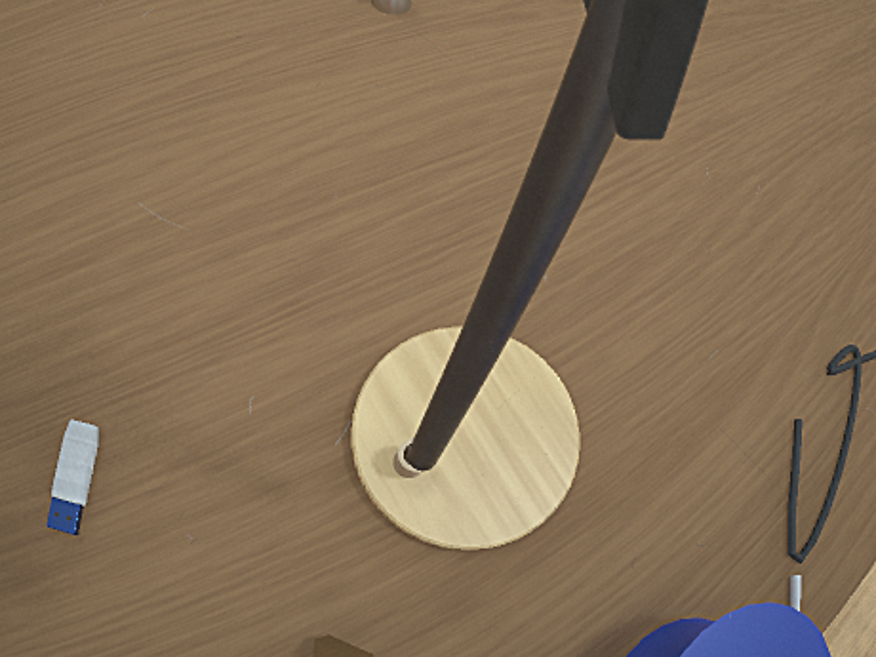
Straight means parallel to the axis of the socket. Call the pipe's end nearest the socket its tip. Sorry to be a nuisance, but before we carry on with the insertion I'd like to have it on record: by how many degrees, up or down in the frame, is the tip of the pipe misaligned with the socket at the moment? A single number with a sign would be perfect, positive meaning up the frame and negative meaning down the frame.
-9°
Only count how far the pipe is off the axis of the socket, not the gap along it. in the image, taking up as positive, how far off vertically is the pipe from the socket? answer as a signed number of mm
-11.7 mm
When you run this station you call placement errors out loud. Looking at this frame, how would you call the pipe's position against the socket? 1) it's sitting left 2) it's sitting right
1
